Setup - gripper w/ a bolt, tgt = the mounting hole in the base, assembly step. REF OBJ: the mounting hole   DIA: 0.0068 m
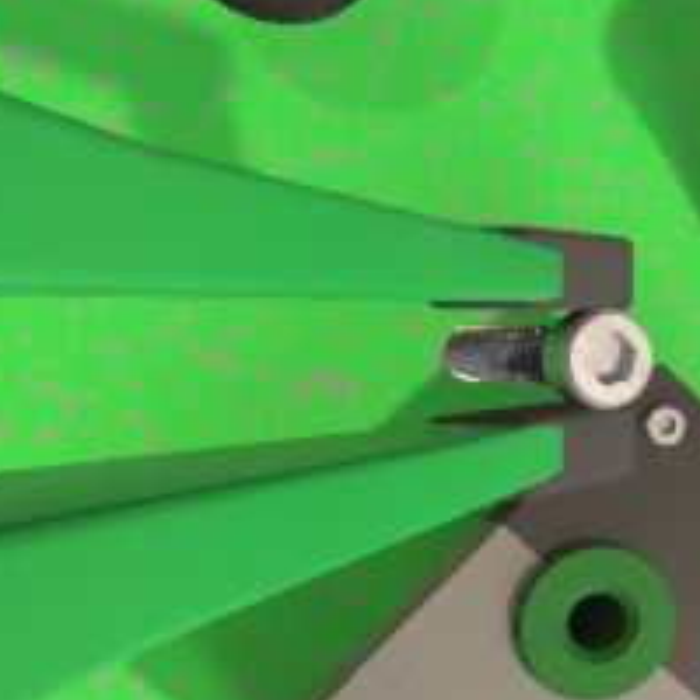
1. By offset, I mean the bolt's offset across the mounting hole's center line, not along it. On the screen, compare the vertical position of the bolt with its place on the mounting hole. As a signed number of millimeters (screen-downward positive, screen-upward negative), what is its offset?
-30.2 mm
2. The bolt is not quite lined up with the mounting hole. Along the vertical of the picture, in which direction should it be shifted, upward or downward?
Downward
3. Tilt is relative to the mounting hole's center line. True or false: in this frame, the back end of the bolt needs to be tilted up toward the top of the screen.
True
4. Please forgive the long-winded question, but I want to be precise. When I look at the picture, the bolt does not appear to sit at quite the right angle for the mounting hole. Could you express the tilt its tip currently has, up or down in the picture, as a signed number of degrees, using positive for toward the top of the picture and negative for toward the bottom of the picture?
+5°
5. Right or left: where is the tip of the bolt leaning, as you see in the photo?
left
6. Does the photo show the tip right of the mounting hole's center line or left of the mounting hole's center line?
left
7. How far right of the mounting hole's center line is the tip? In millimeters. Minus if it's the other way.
-16.5
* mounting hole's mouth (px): [599, 623]
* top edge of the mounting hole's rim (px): [600, 593]
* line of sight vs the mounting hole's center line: 11°
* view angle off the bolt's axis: 23°
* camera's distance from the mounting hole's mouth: 16.9 cm
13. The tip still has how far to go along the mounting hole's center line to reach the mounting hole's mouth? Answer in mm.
Unclear when looking along the axis: about 6 to 24 mm. A side view would settle it.
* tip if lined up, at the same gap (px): [613, 630]
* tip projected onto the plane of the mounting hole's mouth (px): [459, 358]
